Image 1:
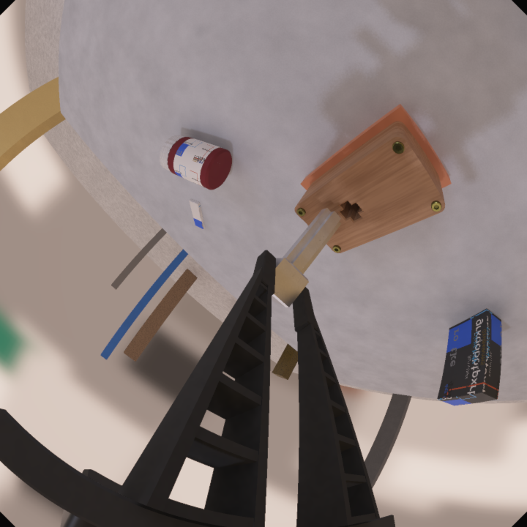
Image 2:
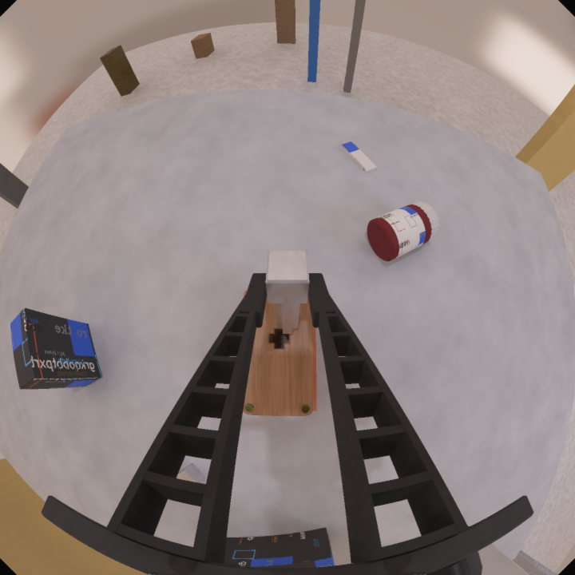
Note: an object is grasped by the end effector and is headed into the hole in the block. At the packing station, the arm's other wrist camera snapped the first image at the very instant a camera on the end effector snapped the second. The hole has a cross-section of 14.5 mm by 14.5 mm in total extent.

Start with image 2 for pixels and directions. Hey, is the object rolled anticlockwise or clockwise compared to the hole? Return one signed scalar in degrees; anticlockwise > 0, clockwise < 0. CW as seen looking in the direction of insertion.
0

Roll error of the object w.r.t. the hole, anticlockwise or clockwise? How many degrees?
0 degrees

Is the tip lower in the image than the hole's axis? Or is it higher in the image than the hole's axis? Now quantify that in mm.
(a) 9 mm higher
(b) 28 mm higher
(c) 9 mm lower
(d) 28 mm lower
a

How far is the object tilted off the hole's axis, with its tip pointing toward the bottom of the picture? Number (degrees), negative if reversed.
20

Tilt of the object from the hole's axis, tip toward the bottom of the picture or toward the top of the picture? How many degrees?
20 degrees down

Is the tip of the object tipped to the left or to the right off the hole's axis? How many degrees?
1 degree left
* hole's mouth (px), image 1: (350, 211)
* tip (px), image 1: (331, 216)
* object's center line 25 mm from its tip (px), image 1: (309, 244)
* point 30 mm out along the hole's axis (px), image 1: (338, 242)
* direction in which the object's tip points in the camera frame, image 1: [0.64, -0.75, 0.19]
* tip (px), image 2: (287, 324)
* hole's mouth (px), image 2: (278, 338)
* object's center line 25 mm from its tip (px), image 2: (287, 306)
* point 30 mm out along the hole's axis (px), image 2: (275, 335)
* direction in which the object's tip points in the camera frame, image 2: [0.00, 0.57, 0.82]
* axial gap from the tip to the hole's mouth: 7 mm
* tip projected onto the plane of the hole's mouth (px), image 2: (287, 325)
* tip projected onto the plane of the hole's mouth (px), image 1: (334, 210)
